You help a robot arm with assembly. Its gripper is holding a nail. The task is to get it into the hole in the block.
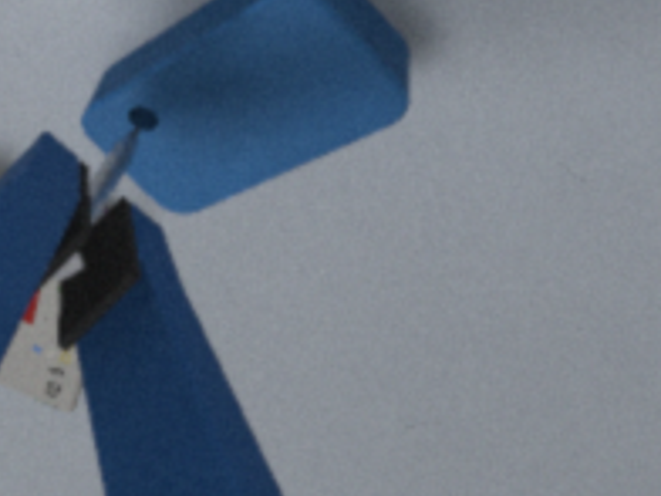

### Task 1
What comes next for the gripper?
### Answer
Swing the nail's back end 7 deg to the right and 3 deg away from the viewer, pivoting on its leading end. Move the nail 1.3 mm toward the viewer. Then push it straight in.
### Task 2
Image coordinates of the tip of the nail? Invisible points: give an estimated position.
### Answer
[138, 128]
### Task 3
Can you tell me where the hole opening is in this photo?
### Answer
[143, 118]
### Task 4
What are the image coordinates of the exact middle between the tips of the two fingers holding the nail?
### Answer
[74, 212]
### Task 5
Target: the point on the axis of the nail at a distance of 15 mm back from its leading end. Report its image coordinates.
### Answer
[110, 172]
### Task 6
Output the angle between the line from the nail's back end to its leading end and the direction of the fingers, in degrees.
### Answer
30 deg
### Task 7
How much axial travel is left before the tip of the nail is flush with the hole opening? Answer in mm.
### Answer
1.7 mm
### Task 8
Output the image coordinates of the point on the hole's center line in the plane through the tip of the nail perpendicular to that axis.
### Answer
[140, 124]
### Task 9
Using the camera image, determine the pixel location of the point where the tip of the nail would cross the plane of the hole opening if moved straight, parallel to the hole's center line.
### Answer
[141, 122]
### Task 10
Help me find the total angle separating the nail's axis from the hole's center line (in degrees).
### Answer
8 deg
